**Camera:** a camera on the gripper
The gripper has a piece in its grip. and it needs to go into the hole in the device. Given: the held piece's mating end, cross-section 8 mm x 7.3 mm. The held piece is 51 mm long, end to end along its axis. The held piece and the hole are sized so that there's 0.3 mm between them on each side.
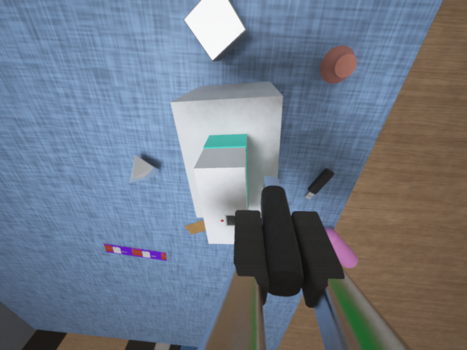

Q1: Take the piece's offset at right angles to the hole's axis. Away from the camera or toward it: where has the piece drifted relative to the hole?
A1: Toward it
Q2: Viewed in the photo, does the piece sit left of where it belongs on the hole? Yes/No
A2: No
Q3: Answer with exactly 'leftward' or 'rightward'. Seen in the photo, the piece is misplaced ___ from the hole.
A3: rightward
